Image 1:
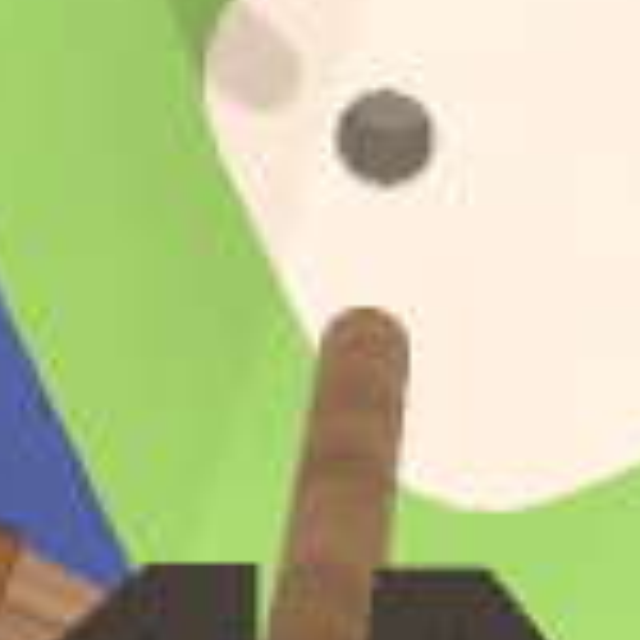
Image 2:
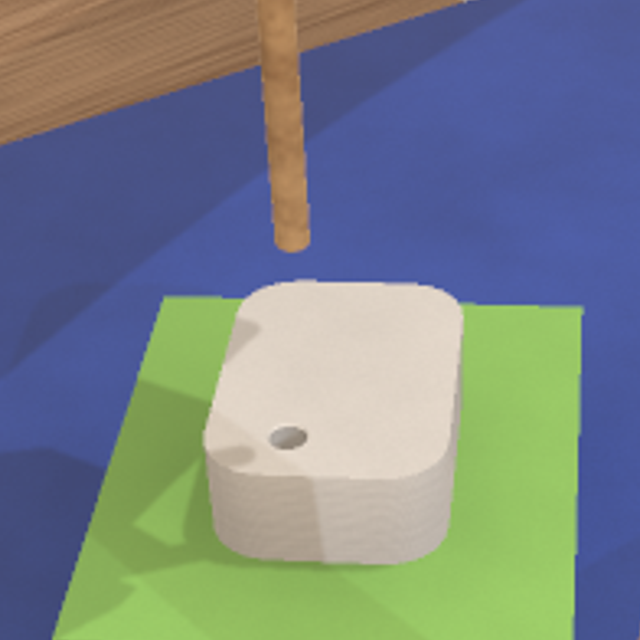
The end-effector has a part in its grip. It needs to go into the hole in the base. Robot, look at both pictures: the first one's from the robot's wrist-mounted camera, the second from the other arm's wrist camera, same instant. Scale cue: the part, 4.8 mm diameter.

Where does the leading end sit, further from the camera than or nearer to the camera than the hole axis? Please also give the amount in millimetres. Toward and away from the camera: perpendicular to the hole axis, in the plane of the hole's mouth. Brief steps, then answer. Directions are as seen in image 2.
Image 2: leading end at (292, 244), hole at (287, 436)
Image 1: leading end at (365, 349), hole at (385, 138)
Let g be the gap along the axis, d the offset away from image 2's camera, and s the offset to the right in image 2
s ≈ 2.8 mm
In image 2 it looks 25.5 mm out along the axis: 0.8 g + 0.6 d = 25.5
In image 1 it looks 10.9 mm out along the axis: 0.24 g - 0.67 d + 0.7 s = 10.9
Solving: g = 33.0 mm, d = -1.5 mm
Final answer: Nearer, 1.5 mm
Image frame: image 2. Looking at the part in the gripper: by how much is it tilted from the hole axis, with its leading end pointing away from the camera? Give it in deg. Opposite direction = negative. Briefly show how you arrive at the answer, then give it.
If it were straight, the part would be seen about 59° from end-on
It's seen about 59° from end-on
Its tail end leans 59 - 59 = 0°
Final answer: 0
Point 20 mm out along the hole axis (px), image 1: (371, 223)
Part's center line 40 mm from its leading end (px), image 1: (325, 614)
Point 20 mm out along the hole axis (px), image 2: (278, 322)
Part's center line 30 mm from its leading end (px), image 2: (277, 26)
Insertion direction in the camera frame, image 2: [0.04, 0.68, 0.73]
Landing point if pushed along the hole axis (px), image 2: (306, 441)
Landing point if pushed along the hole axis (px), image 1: (388, 191)
